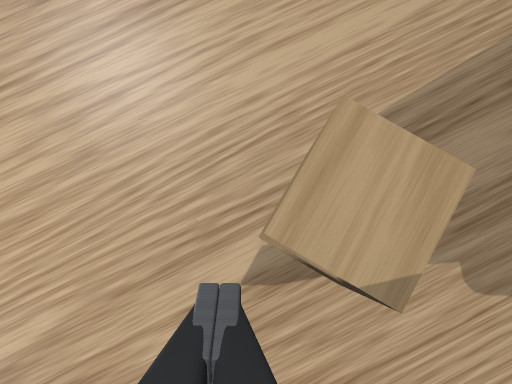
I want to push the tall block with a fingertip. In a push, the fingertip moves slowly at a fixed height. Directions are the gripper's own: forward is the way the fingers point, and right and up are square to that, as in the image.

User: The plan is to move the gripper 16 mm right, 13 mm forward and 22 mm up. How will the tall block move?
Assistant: It slides, and turns clockwise by about 20° (seen from above).

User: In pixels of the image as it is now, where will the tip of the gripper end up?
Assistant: [268, 220]

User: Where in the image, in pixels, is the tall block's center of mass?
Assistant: [339, 212]

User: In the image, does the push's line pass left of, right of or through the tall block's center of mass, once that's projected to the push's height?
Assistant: Left of it

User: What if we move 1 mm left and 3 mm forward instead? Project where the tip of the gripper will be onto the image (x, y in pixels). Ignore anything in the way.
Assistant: [217, 291]

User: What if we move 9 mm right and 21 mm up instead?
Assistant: [245, 242]

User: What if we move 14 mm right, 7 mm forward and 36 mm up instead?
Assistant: [262, 188]
